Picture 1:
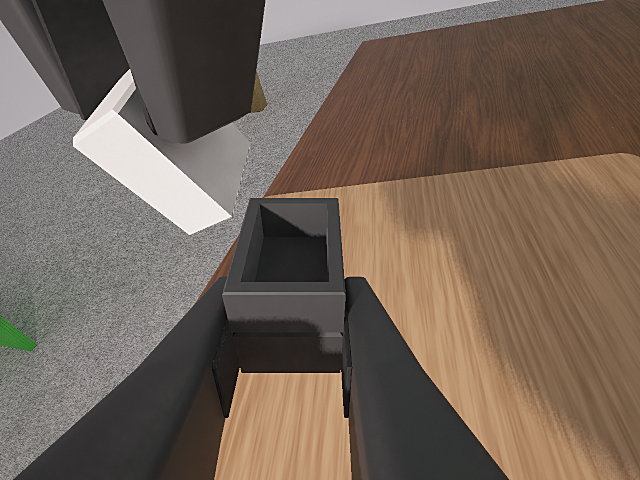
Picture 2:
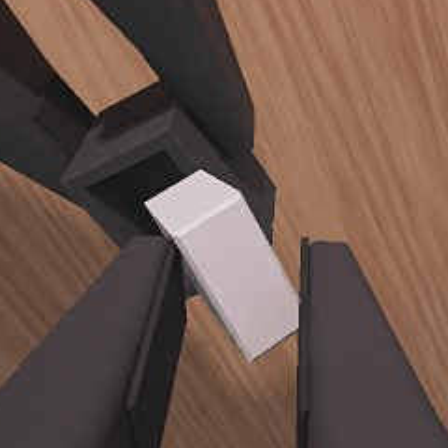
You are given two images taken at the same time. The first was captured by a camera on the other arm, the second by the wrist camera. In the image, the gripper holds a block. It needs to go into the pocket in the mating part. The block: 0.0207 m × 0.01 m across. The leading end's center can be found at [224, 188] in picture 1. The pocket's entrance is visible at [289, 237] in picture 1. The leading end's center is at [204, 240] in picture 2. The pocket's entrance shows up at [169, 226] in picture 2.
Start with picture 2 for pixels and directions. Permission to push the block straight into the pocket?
Not yet. Swing the block's rear end 14° to the left and 29° away from the viewer, pivoting on its leading end. Roll it 5° anticlockwise, as seen from its rear end. Move the block 6 mm to the left and 10 mm away from the viewer. Then slide it straight in.
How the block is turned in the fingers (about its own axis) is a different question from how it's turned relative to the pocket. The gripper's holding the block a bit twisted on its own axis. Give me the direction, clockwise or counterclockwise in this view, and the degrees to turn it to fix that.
Clockwise, 30°
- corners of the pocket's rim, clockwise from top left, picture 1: [259, 203], [327, 203], [329, 281], [240, 281]
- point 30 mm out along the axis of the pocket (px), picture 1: [280, 101]
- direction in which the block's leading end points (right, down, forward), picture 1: [0.51, 0.56, 0.65]
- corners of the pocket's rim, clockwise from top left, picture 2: [83, 188], [164, 148], [248, 260], [173, 292]
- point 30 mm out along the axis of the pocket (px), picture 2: [134, 349]
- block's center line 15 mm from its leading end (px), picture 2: [229, 264]
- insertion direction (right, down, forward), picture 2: [0.01, -0.55, 0.83]
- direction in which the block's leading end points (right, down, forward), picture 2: [-0.36, -0.15, 0.92]
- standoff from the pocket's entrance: 14 mm
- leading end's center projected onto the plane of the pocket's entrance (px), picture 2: [214, 189]
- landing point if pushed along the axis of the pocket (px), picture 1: [235, 245]
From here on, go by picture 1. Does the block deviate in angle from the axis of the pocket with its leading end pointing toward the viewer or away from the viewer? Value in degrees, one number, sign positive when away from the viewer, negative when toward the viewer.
4
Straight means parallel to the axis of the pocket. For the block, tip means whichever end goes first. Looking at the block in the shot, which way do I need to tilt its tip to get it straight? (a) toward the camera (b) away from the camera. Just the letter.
a
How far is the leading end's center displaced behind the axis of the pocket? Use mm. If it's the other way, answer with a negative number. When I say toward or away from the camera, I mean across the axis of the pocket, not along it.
0
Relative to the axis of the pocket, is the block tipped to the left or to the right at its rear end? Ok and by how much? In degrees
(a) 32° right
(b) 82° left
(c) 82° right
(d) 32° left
d
